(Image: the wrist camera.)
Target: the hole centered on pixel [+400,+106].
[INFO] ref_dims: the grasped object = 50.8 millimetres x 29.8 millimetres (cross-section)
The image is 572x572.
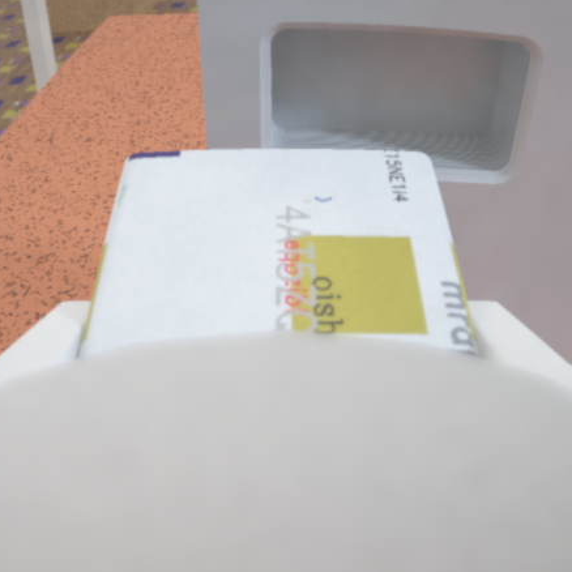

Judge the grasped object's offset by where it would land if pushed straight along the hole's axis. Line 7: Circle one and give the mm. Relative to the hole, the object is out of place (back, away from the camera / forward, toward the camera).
Back, away from the camera, 5.1 mm

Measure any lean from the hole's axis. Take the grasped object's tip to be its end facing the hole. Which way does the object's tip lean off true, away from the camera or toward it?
Toward

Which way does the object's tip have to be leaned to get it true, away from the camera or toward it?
Away

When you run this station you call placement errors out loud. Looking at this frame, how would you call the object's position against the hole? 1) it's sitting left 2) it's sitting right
1

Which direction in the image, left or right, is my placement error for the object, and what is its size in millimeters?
Left, 25.8 mm
